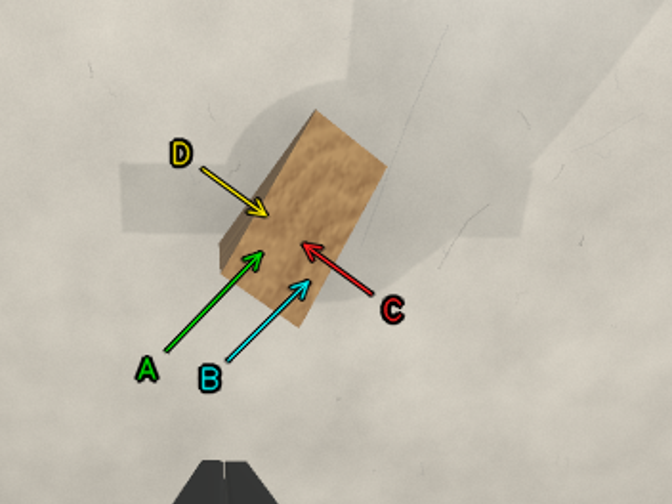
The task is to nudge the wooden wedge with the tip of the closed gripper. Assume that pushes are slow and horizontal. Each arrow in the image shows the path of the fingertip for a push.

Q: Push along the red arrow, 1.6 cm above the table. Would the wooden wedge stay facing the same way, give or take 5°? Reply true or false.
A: true
